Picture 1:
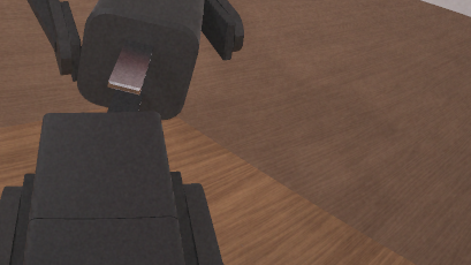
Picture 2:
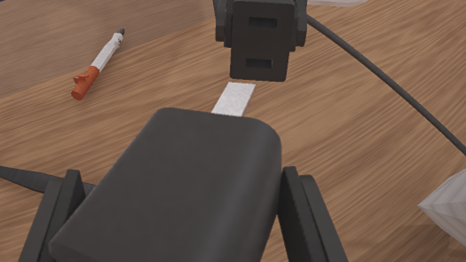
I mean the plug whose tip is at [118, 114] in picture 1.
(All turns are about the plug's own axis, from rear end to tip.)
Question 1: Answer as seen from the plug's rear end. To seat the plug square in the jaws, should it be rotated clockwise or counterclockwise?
clockwise
